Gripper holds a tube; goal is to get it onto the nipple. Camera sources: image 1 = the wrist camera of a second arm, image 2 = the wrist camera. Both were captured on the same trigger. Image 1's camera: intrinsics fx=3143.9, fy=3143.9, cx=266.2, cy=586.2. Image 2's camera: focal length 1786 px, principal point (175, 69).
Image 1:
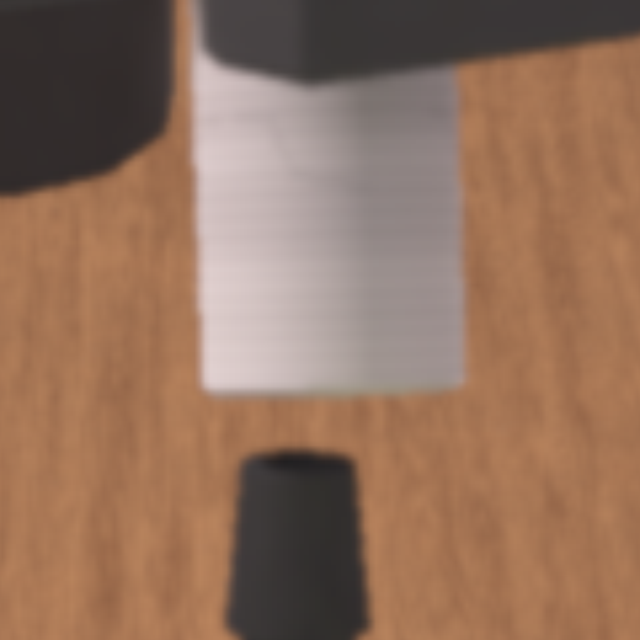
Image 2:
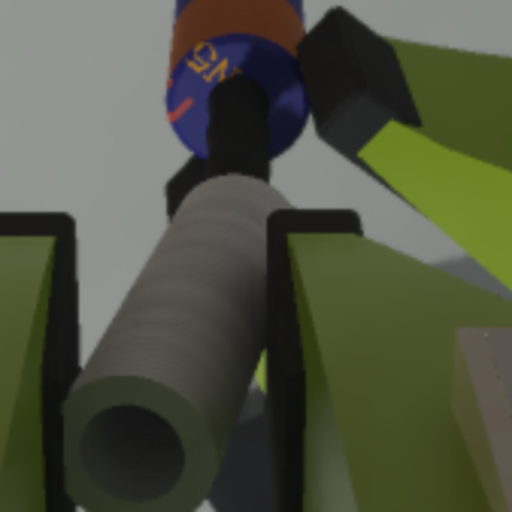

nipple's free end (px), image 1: (298, 463)
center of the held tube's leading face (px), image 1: (334, 392)
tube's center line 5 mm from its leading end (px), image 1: (329, 231)
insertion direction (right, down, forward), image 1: [0.00, 0.96, 0.29]
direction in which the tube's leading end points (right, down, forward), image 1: [0.03, 0.99, 0.10]
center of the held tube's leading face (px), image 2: (238, 234)
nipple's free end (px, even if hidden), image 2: (237, 239)
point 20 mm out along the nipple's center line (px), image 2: (235, 410)
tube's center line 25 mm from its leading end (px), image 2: (151, 414)
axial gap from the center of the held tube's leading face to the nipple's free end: 2.1 mm
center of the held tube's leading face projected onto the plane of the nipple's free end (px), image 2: (238, 219)
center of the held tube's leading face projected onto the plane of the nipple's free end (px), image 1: (334, 456)
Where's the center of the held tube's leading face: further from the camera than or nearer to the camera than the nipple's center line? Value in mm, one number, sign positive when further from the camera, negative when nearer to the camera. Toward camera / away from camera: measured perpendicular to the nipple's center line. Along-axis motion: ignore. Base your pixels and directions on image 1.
0.9
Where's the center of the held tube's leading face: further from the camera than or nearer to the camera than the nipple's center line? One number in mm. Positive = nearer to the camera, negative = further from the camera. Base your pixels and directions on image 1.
-0.9
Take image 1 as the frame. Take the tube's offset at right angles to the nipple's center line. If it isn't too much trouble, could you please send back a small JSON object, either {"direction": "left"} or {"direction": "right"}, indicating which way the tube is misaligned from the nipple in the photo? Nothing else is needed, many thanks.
{"direction": "right"}
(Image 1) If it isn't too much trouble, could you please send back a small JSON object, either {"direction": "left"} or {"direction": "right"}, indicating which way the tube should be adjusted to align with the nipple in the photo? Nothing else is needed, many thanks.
{"direction": "left"}
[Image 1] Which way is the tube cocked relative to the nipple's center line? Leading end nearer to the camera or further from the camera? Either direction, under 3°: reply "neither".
nearer
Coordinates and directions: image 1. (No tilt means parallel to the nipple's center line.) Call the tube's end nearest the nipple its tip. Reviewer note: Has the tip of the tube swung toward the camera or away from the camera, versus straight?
The tip has swung 11° toward the camera.
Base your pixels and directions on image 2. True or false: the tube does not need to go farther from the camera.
False
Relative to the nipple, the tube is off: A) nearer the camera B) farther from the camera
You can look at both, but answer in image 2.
A
